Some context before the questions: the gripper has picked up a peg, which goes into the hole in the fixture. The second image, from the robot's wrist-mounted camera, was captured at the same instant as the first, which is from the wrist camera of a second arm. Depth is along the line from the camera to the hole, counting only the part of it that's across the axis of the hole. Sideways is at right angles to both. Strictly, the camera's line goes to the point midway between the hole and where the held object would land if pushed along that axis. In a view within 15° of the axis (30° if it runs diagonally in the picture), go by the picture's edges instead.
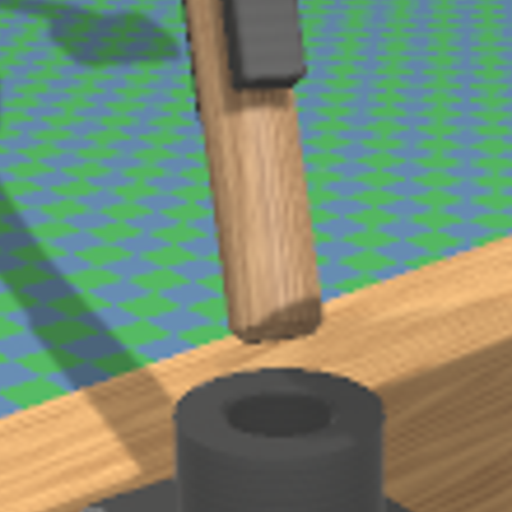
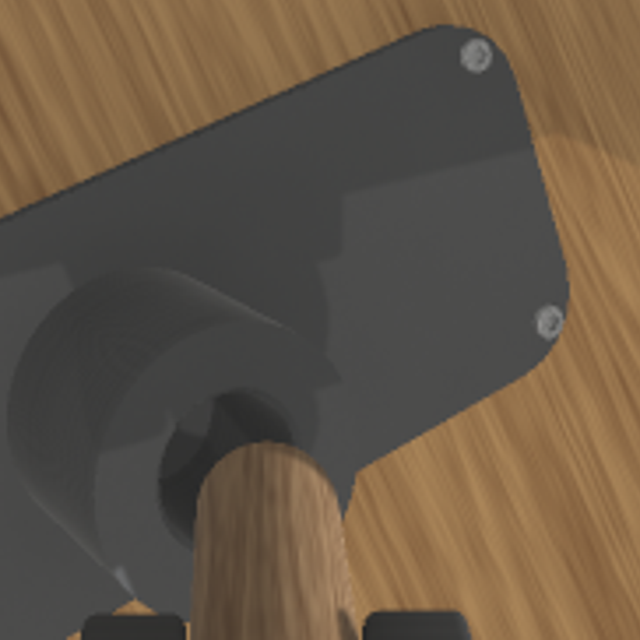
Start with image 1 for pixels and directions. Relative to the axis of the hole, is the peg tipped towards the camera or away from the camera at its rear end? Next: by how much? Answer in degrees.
27 degrees away

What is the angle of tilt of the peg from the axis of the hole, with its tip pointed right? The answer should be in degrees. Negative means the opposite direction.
7

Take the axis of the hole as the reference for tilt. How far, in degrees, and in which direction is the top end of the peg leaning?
7° to the left

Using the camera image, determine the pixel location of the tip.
(278, 339)

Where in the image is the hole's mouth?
(279, 410)

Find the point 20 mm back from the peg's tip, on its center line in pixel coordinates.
(261, 204)

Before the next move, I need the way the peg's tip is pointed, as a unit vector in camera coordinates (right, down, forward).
[0.13, 0.99, -0.01]

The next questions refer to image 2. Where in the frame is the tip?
(267, 505)

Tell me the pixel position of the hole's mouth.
(231, 471)

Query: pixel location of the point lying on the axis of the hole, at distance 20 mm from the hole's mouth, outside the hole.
(326, 540)

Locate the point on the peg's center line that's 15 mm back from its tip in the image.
(270, 568)

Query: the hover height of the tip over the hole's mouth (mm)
11.0

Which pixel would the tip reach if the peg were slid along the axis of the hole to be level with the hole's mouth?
(218, 469)

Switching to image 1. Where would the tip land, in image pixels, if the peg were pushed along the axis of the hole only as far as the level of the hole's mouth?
(279, 406)

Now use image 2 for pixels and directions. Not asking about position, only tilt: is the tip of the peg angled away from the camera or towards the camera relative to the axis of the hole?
away

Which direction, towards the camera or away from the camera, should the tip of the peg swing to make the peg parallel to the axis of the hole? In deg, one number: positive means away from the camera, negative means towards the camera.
-22

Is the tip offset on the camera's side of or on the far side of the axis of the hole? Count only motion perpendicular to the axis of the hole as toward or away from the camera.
camera's side

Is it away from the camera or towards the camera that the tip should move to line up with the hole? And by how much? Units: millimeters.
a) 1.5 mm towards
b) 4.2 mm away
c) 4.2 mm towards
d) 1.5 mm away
d
